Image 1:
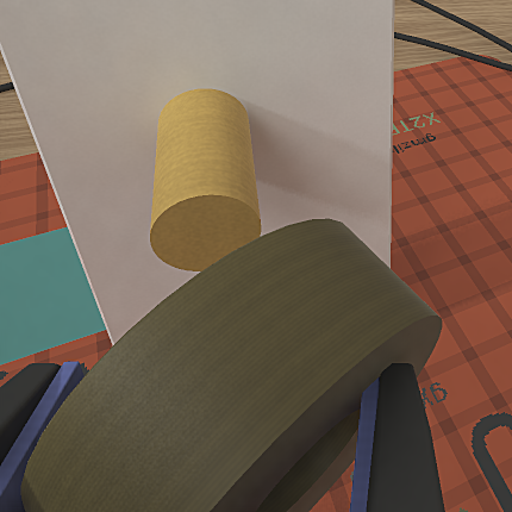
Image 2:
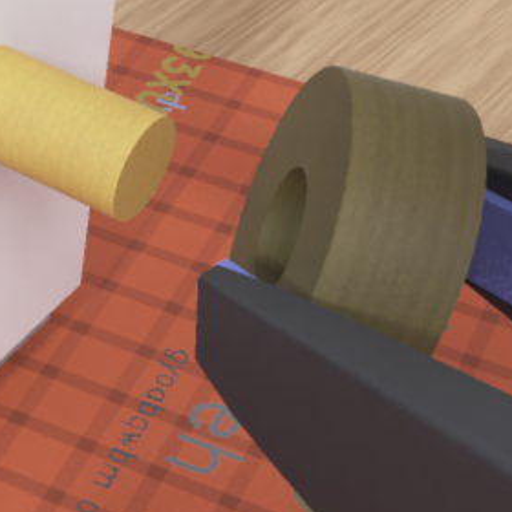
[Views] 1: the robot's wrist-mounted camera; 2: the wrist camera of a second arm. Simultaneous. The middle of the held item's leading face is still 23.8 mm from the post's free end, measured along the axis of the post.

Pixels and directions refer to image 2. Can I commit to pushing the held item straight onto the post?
No. Tilt the held item's rear end 10 deg toward the bottom of the picture and 32 deg nearer to the camera, pivoting on its leading end. Move the held item 1.1 mm nearer to the camera. Then guide it straight on.
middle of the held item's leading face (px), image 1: [217, 360]
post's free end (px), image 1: [207, 234]
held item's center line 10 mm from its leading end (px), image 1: [261, 415]
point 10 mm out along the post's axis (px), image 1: [208, 281]
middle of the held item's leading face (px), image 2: [279, 231]
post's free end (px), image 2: [144, 169]
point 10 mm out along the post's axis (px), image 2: [199, 194]
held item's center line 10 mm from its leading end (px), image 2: [341, 247]
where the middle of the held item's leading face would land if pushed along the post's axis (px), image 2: [147, 170]
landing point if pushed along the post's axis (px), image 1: [213, 236]
